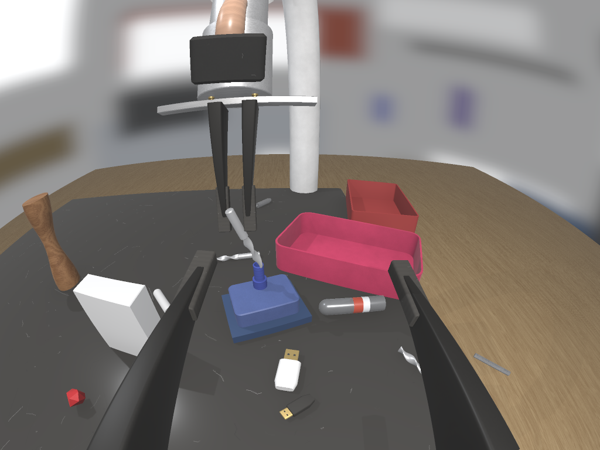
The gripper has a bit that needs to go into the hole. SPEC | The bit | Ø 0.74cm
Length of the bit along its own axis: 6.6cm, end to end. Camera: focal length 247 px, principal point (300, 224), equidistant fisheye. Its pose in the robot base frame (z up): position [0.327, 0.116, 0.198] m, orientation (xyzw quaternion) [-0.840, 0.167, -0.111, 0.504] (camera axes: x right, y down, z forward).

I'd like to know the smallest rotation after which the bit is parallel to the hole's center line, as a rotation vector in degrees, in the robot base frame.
[-3, 21, 0]

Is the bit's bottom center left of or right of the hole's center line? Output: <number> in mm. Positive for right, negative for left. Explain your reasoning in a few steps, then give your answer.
Bottom at (261, 265), hole at (258, 264)
Gap along the axis ≈ 2.1 mm
Pushed straight in, it lands at (261, 267)
Its miss has a component of 2.8 px right
Scale that way ≈ 1.05 px/mm
Offset = 2.8 / 1.05 = 2.7 mm
Final answer: 2.7

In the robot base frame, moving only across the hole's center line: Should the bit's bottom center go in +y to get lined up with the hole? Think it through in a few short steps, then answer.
Move right ≈ -2.7 mm, along [0.98, -0.21, 0.00]
Move away from the camera ≈ 4.6 mm, along [0.21, 0.98, 0.00]
y: -2.7 × -0.21 + 4.6 × 0.98 = 5.1 mm
Final answer: Yes

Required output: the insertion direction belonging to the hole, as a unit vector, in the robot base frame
[0.00, 0.00, -1.00]

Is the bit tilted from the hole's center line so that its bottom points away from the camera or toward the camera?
Away

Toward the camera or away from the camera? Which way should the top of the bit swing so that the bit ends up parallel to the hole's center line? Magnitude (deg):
Away, 8 deg

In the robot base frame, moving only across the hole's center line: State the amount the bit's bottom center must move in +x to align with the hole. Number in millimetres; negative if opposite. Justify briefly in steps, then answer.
Move right ≈ -2.7 mm, along [0.98, -0.21, 0.00]
Move away from the camera ≈ 4.6 mm, along [0.21, 0.98, 0.00]
x: -2.7 × 0.98 + 4.6 × 0.21 = -1.7 mm
Final answer: -1.7

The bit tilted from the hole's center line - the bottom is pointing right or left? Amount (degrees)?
Right, 20 deg

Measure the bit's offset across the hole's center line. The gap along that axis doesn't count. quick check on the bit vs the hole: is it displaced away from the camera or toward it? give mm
toward the camera, 4.6 mm

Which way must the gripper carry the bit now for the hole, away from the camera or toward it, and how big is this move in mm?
Away from the camera, 4.6 mm.

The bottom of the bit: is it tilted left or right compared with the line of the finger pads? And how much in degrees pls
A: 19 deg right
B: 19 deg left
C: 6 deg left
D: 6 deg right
A

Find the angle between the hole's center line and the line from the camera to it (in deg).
53 deg

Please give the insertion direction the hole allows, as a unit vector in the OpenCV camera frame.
[-0.02, 0.88, 0.47]

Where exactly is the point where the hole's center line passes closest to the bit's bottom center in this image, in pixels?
(258, 262)
